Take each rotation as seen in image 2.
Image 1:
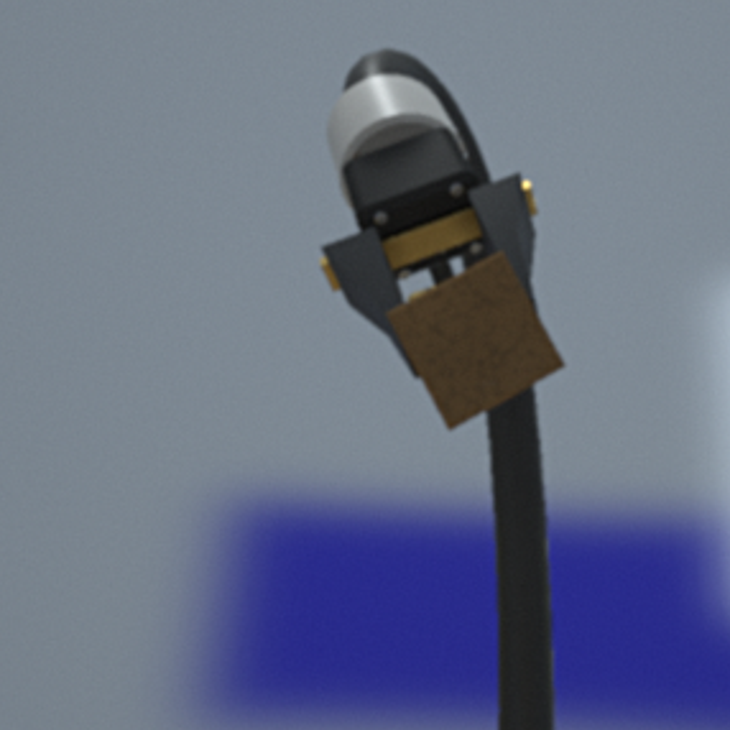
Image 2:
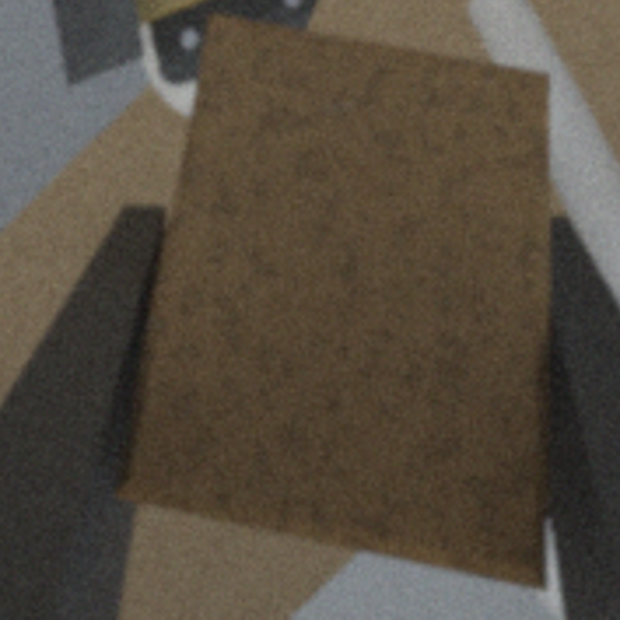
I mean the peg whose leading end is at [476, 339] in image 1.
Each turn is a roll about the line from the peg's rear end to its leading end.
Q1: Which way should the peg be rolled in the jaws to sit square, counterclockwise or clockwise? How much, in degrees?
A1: 7° counterclockwise
